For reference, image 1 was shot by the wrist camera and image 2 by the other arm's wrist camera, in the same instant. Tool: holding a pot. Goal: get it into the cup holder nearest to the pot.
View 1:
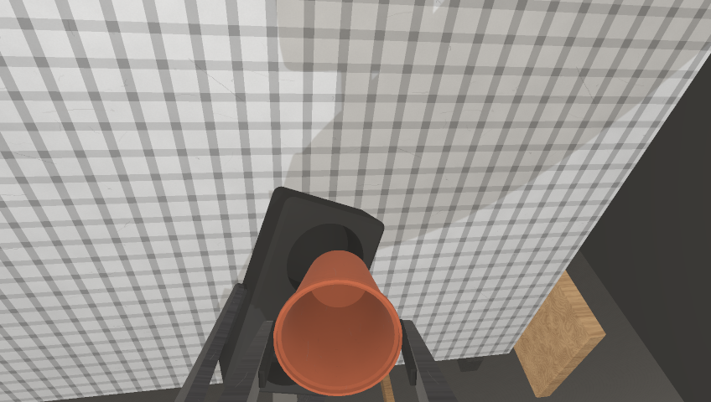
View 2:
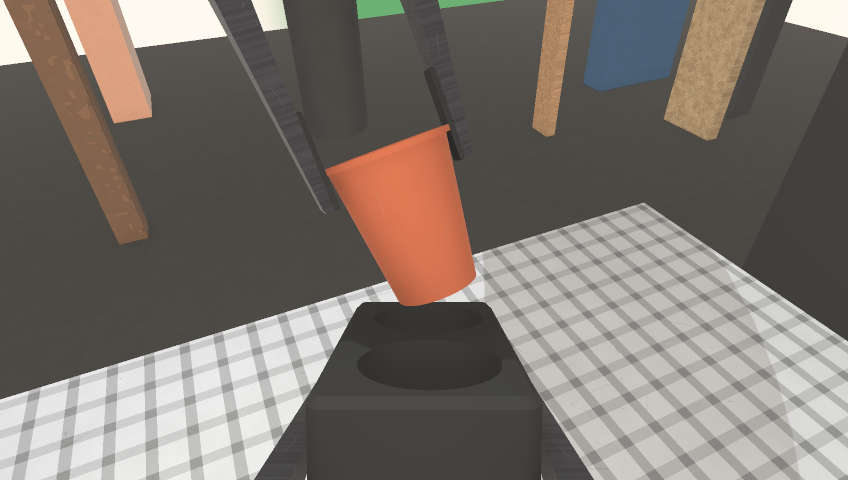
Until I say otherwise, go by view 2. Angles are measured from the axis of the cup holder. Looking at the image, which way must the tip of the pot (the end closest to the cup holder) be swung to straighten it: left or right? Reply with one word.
left
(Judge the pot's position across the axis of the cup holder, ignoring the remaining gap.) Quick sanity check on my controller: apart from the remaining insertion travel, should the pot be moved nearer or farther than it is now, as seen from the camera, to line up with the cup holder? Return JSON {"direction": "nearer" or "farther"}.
{"direction": "farther"}
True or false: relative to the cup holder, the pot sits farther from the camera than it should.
False
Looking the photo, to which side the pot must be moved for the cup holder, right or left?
Left
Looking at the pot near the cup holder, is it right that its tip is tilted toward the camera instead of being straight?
No
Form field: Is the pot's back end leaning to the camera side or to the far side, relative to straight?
The back end leans 7° to the camera side.
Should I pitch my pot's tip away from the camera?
No.
